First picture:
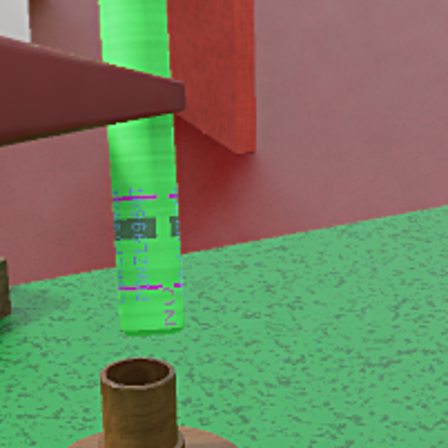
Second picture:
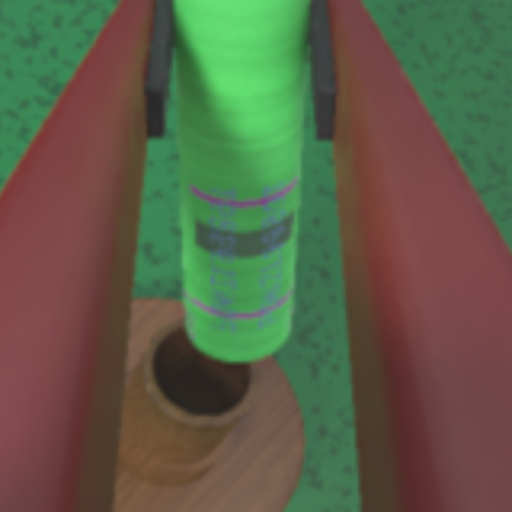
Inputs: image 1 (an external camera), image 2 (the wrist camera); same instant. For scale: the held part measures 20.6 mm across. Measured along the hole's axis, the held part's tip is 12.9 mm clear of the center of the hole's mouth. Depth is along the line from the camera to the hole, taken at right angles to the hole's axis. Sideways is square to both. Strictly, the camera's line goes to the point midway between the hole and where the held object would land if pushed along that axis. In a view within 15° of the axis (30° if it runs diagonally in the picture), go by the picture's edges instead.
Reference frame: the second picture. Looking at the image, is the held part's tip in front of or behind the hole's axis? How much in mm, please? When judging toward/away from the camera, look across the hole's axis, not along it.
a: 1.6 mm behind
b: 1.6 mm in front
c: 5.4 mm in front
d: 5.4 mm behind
d

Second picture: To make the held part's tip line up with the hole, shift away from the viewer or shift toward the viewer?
toward
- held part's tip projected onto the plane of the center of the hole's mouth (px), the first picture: (155, 371)
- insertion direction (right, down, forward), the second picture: [-0.29, 0.67, 0.68]
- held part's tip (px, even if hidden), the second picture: (238, 327)
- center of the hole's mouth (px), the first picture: (137, 372)
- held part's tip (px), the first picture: (153, 334)
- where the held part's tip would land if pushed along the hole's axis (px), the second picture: (221, 354)
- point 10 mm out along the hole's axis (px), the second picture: (214, 349)
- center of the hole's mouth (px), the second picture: (202, 369)

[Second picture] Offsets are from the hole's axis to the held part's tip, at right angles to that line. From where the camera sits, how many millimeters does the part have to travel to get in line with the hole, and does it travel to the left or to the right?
1.6 mm, to the left

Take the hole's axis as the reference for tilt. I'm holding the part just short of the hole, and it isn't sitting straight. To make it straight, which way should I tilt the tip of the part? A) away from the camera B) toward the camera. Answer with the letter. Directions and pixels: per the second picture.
A

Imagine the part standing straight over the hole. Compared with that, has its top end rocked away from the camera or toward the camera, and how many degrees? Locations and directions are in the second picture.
Away from the camera, 5 degrees.
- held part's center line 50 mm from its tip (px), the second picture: (240, 130)

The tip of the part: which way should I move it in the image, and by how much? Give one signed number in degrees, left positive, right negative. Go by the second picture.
20°

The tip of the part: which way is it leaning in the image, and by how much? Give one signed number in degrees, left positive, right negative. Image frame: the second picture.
-20°
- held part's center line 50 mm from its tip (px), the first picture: (143, 175)

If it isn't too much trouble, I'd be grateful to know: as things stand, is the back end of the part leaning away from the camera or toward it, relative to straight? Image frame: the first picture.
Away

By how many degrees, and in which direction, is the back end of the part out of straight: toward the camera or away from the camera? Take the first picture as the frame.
20°, away from the camera

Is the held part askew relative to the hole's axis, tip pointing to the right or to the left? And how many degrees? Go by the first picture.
right, 1°
